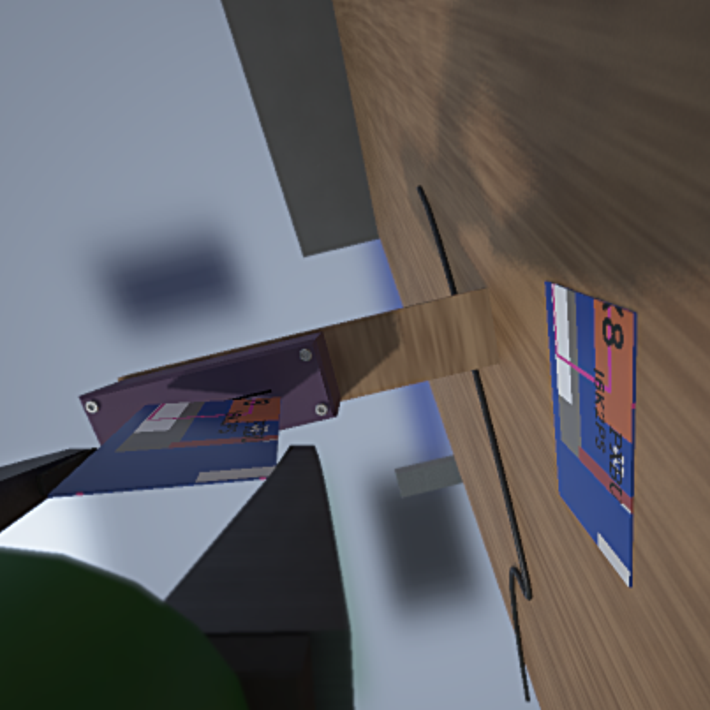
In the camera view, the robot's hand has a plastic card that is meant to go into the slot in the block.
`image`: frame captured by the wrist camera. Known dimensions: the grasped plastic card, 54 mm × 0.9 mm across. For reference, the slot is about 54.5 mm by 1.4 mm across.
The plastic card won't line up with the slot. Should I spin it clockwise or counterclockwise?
Spin it 12° counterclockwise.
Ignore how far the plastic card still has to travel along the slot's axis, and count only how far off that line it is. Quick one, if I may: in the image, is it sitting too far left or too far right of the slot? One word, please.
right
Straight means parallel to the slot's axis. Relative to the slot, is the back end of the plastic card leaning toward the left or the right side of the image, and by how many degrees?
Toward the right side, 8 degrees
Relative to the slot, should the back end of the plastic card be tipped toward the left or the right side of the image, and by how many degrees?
Toward the left side, 8 degrees
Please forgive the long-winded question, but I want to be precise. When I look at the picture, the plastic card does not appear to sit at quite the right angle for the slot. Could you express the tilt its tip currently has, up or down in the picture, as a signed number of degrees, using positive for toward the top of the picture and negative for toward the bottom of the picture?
+2°
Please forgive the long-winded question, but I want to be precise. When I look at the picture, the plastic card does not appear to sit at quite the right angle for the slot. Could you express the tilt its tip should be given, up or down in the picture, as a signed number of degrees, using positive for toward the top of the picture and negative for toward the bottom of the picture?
-2°
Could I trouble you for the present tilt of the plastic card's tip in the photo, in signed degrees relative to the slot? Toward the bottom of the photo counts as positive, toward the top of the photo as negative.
-2°
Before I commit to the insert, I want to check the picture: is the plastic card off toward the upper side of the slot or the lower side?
It's off toward the upper side in the picture.
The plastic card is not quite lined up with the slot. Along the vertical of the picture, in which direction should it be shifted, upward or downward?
Downward
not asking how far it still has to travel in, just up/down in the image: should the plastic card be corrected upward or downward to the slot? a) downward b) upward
a
